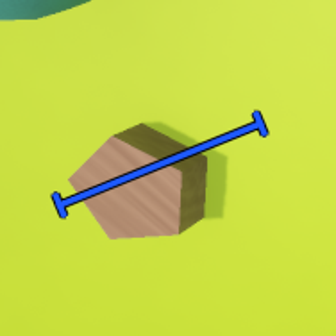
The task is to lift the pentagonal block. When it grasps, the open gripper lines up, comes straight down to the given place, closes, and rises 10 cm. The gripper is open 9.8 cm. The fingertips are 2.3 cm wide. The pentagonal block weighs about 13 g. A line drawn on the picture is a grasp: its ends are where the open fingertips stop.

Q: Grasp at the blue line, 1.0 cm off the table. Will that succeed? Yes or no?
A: Yes
